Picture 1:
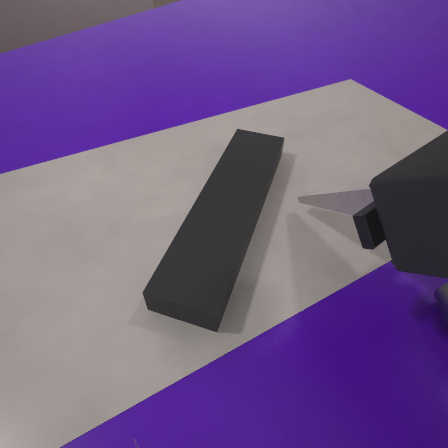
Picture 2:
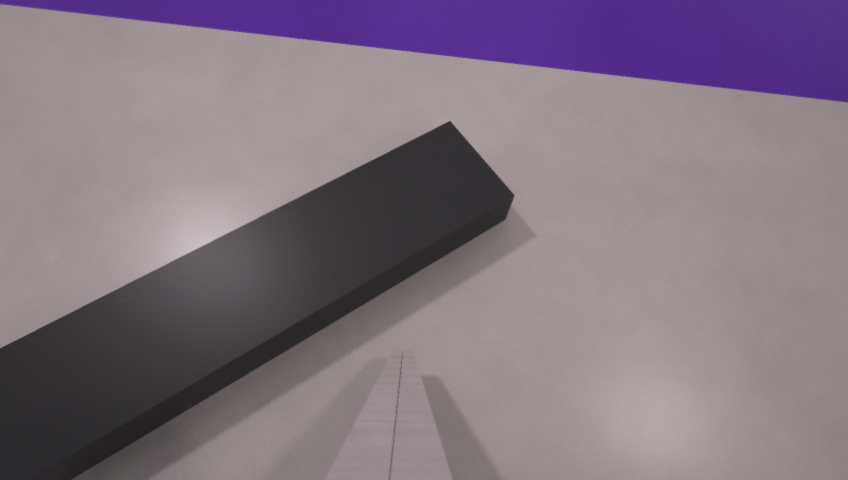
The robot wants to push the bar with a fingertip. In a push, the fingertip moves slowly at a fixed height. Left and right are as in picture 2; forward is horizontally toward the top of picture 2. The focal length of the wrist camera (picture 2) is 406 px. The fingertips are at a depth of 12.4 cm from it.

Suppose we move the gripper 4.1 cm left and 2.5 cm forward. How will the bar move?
It slides along with almost no turn.

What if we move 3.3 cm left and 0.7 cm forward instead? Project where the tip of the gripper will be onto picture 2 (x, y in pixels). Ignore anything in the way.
(298, 330)
